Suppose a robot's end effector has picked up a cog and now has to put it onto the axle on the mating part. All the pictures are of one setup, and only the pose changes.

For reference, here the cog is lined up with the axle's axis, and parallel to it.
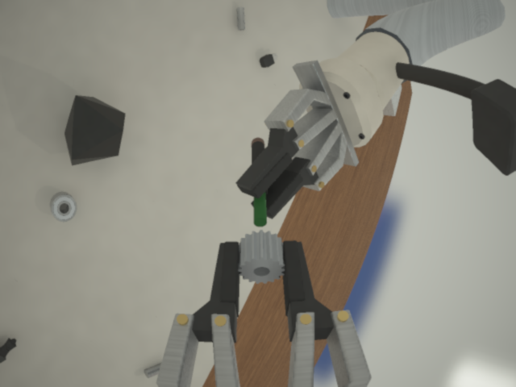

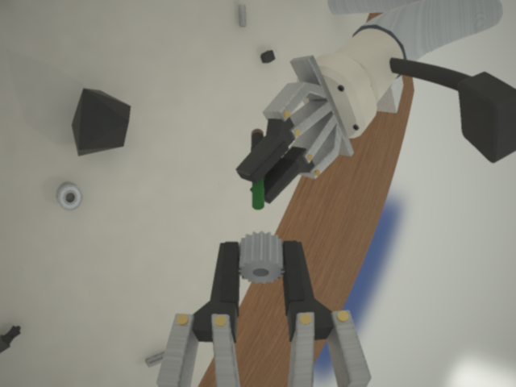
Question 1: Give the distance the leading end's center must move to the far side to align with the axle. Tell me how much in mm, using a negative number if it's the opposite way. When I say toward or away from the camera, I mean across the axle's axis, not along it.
0.5
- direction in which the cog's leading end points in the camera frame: [0.02, -0.68, 0.73]

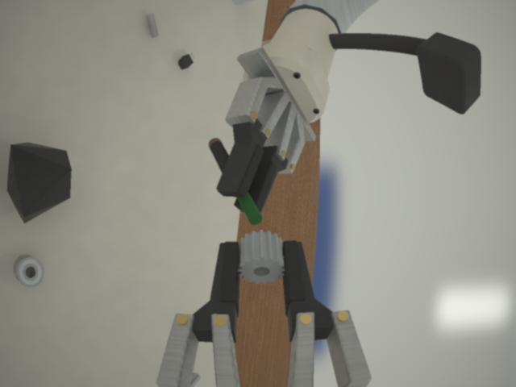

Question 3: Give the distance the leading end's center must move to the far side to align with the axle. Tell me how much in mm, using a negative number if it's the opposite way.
-2.1
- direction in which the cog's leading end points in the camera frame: [-0.01, -0.64, 0.77]

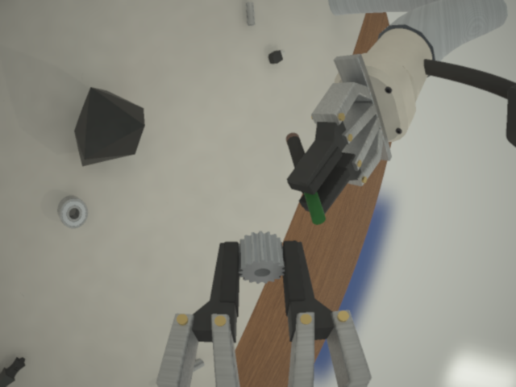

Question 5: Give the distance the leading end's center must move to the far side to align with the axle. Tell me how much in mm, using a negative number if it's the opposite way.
-1.2
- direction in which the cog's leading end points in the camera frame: [-0.05, -0.68, 0.73]

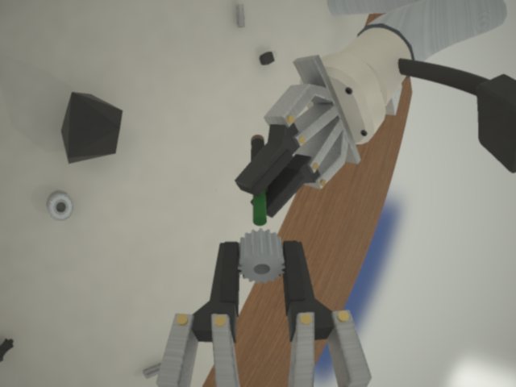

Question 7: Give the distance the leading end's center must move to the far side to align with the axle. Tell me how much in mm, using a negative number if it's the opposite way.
-4.4
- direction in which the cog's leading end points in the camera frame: [-0.03, -0.56, 0.83]

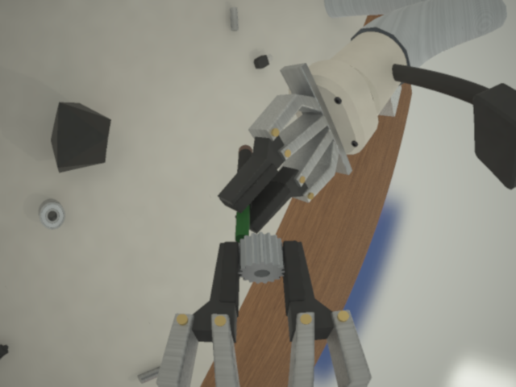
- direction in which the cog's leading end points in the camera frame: [-0.04, -0.71, 0.70]

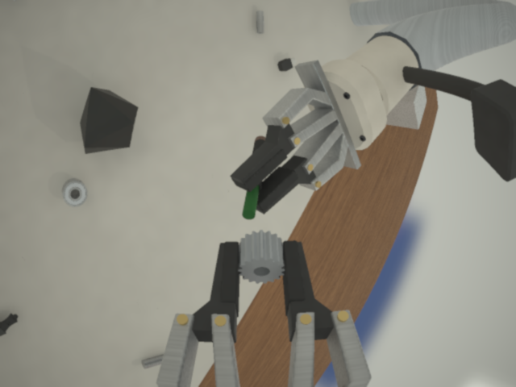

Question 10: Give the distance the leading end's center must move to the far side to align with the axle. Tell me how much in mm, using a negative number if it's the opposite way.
-0.9
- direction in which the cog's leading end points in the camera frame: [-0.01, -0.64, 0.77]

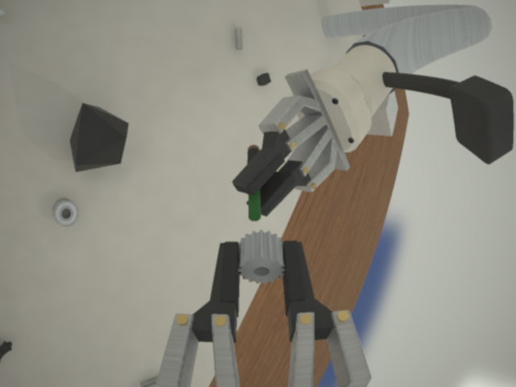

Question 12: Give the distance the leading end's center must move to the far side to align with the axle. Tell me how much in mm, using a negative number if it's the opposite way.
1.4
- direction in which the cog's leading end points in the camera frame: [-0.01, -0.64, 0.77]
